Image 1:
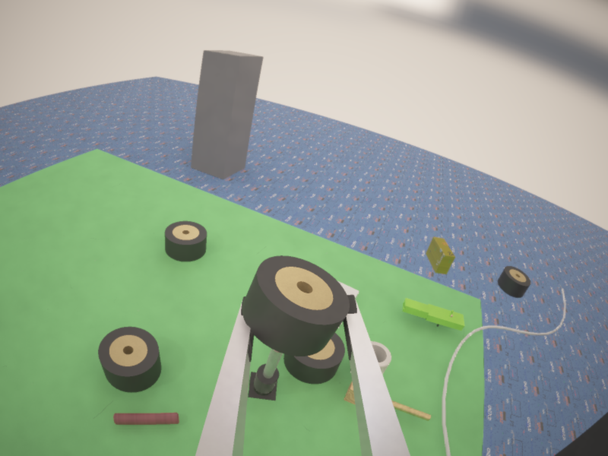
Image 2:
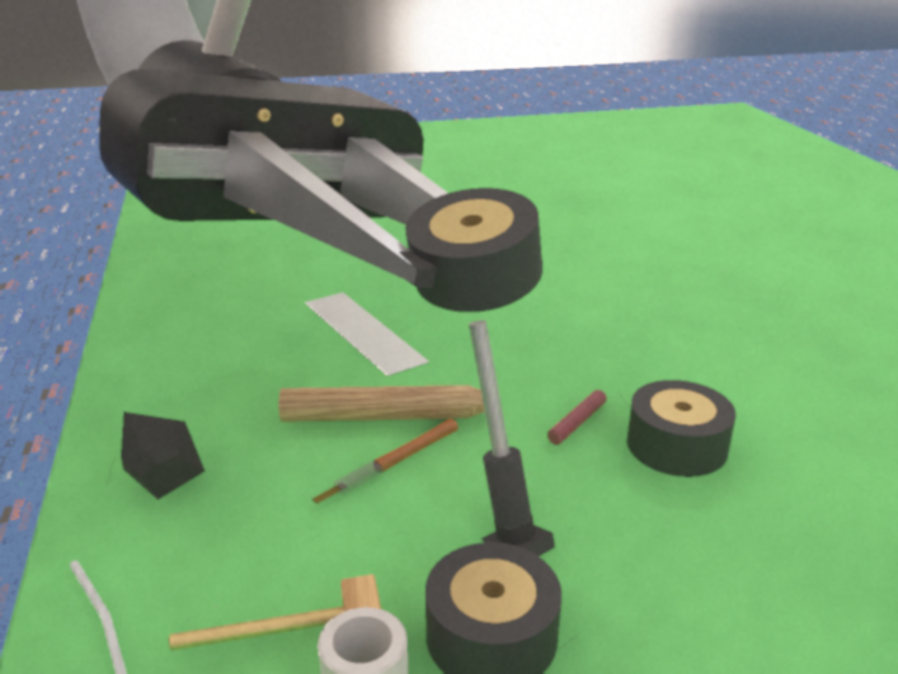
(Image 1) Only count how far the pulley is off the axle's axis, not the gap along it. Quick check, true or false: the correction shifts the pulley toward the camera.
True

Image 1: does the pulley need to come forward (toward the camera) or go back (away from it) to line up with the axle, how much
forward, 7 mm

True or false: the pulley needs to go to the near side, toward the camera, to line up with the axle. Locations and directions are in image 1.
True

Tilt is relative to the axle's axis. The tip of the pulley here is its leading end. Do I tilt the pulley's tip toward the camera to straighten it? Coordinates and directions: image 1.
No.

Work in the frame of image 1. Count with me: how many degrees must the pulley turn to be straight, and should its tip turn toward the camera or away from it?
23 degrees, away from the camera.

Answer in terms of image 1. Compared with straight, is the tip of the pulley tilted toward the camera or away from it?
The tip is tilted 23° toward the camera.

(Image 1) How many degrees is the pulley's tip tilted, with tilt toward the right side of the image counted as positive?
-6°

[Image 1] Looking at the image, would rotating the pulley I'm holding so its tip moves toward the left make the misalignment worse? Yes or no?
Yes

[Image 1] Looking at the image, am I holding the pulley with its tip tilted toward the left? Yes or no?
Yes
